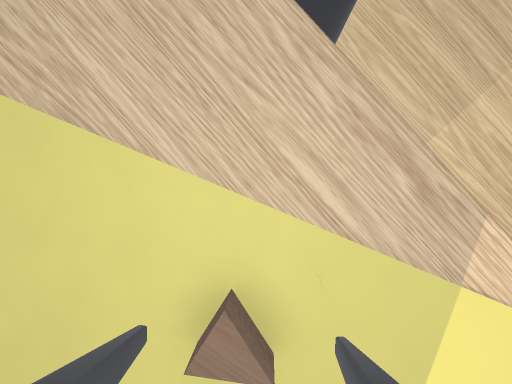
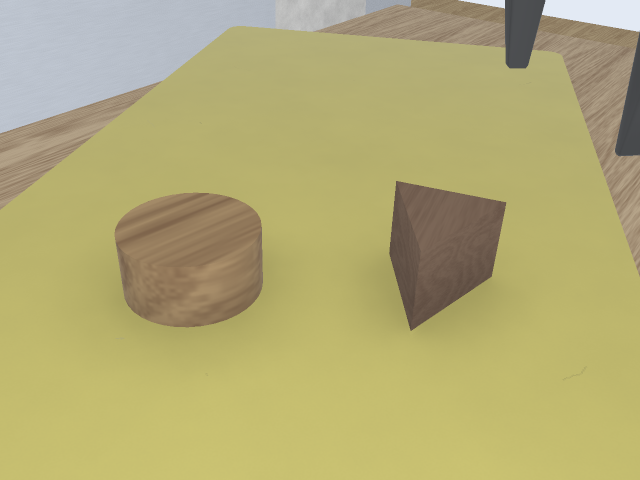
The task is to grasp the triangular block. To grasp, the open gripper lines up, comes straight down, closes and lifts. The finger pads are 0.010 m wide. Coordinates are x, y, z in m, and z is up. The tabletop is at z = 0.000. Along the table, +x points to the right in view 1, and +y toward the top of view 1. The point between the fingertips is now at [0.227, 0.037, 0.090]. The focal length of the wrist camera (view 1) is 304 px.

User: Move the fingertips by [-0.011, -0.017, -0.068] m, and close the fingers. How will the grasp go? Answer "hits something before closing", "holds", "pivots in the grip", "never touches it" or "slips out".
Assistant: slips out

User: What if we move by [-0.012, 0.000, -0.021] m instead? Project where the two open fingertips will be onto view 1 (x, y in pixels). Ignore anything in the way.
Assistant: [140, 314] and [304, 323]

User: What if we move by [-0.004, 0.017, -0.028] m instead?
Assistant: [160, 279] and [317, 287]

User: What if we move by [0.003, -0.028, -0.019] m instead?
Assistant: [166, 367] and [331, 377]

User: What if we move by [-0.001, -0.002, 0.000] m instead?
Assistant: [144, 338] and [332, 349]

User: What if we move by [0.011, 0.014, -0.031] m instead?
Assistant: [187, 282] and [343, 290]

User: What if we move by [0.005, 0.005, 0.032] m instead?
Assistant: [125, 363] and [368, 378]

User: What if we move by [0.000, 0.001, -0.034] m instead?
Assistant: [170, 302] and [322, 310]
